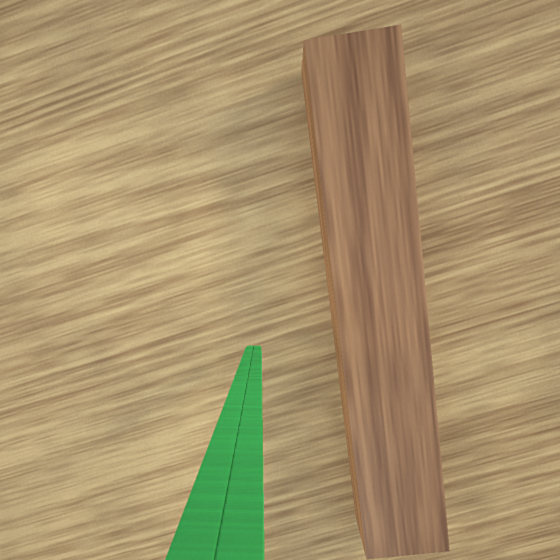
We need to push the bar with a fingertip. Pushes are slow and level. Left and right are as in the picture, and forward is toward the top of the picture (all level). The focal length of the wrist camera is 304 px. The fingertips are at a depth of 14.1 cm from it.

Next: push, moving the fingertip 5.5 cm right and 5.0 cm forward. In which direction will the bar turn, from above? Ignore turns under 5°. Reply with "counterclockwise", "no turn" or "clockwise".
clockwise
